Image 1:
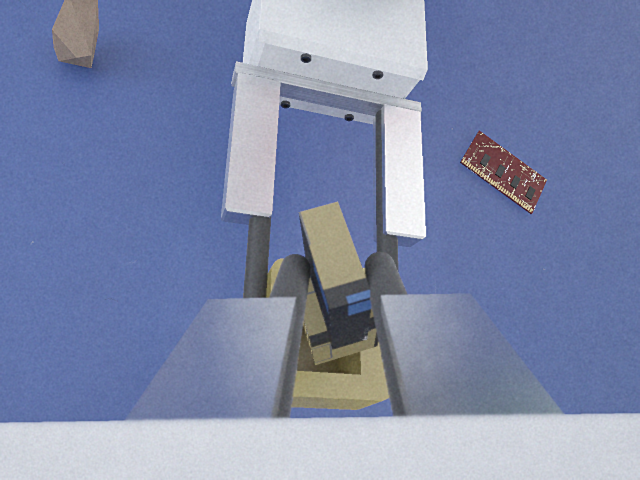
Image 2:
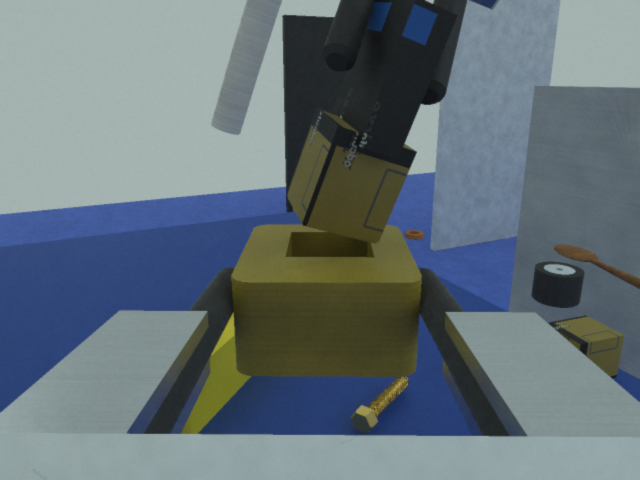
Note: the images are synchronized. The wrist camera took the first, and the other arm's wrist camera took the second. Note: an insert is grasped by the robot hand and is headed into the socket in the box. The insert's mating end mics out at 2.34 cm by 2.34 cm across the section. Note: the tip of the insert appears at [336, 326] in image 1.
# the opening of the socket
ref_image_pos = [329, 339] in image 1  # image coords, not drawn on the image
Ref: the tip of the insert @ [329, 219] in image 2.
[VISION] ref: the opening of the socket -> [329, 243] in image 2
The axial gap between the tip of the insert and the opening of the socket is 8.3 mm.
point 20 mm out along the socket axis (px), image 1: [347, 325]
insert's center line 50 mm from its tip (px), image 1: [334, 270]
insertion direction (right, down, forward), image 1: [-0.30, 0.41, 0.86]
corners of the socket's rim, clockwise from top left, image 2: [291, 231], [367, 232], [374, 257], [285, 257]
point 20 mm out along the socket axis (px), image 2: [330, 178]
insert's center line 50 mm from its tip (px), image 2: [395, 49]
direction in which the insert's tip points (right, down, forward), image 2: [-0.34, 0.88, 0.32]
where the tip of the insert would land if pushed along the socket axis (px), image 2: [329, 246]
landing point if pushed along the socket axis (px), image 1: [329, 332]
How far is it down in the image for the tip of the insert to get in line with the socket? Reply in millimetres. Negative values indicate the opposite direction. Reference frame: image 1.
2.8
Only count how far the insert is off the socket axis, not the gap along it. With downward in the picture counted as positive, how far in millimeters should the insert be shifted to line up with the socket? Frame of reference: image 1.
+2.8 mm
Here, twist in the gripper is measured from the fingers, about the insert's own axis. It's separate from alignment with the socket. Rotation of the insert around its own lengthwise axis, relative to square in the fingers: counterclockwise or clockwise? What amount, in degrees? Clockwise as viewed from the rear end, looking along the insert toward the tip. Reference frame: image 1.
counterclockwise, 16°
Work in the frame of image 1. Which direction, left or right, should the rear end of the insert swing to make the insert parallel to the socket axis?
right
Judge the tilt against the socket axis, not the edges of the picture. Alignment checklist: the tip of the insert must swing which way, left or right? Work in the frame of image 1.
left
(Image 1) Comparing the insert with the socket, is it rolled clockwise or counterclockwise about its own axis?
counterclockwise
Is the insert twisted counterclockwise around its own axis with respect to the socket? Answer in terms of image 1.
yes
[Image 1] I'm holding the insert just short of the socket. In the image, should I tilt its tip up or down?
Up
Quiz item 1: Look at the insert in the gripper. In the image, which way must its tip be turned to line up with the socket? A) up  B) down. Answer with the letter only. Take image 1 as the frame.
A
